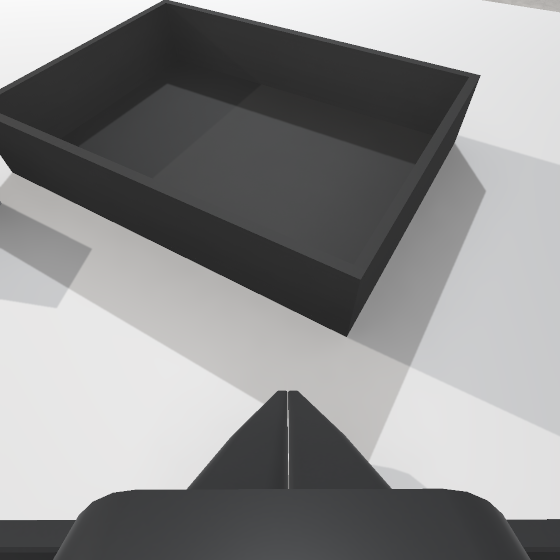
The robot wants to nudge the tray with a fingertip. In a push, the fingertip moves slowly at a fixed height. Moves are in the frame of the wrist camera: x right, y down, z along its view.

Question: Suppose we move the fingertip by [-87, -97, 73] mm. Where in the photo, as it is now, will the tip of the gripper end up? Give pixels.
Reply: [99, 156]

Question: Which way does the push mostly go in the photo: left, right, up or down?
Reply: up

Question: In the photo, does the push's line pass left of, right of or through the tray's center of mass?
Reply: Left of it

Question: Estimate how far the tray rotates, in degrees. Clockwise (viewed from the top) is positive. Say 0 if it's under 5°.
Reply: 9
